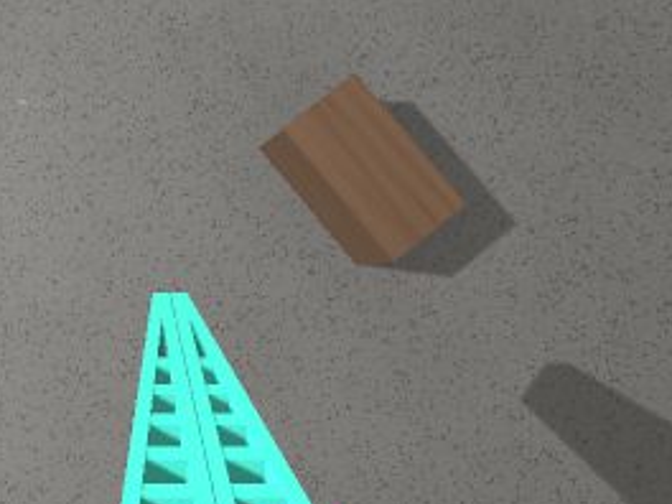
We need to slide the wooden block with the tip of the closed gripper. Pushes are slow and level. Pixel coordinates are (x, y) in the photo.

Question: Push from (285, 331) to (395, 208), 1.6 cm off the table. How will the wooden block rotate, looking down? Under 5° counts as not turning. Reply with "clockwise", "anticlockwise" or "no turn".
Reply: anticlockwise
